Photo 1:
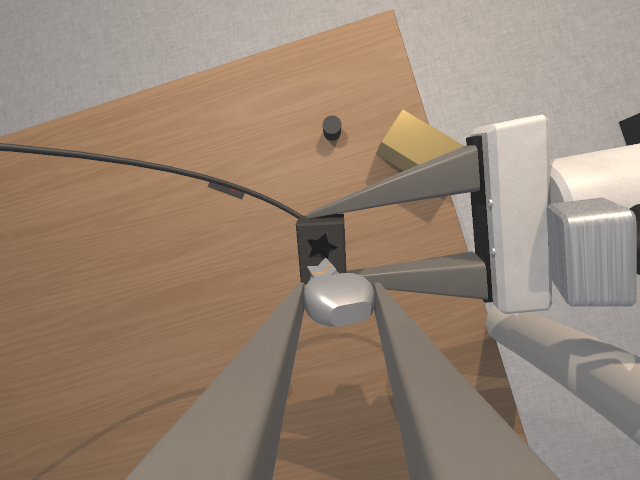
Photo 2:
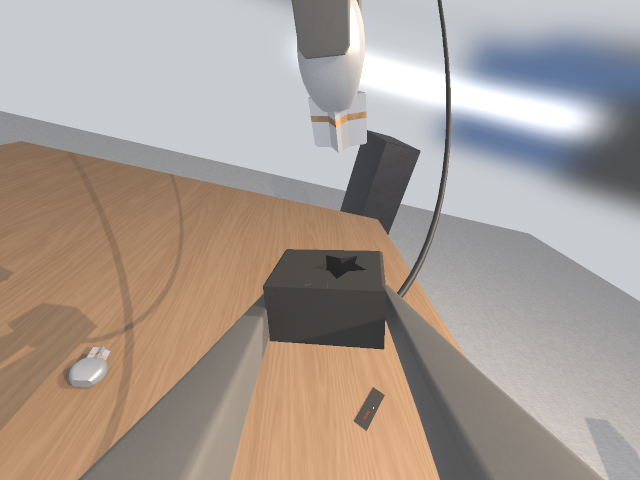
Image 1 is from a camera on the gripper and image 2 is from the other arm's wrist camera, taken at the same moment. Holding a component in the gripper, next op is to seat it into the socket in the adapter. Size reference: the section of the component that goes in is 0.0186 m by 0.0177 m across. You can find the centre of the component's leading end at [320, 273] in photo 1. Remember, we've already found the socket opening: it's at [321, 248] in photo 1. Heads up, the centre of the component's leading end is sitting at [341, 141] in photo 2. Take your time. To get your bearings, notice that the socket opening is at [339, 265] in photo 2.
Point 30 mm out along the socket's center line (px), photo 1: [318, 263]
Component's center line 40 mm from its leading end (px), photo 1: [347, 309]
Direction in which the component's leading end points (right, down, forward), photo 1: [-0.28, -0.27, 0.92]
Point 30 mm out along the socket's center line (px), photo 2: [337, 197]
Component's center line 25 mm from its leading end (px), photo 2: [335, 65]
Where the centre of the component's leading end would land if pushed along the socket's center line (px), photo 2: [344, 267]
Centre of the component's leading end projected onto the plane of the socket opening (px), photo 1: [324, 245]
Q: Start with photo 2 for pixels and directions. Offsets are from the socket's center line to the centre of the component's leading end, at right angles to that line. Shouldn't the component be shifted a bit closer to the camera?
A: No
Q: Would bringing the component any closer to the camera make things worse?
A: Yes
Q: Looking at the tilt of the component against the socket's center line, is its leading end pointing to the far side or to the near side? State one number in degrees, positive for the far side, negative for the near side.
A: 19.9
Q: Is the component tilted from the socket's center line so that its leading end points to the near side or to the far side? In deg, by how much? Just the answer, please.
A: Far side, 19.9 deg
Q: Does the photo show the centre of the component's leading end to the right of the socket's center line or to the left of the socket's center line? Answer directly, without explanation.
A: Right
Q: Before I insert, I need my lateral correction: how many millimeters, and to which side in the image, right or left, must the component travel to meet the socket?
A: 2 mm, left
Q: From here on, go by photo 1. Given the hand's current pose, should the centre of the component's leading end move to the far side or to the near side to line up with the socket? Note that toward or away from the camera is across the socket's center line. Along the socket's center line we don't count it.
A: Far side
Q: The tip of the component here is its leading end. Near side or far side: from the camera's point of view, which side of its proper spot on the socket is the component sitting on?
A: Near side
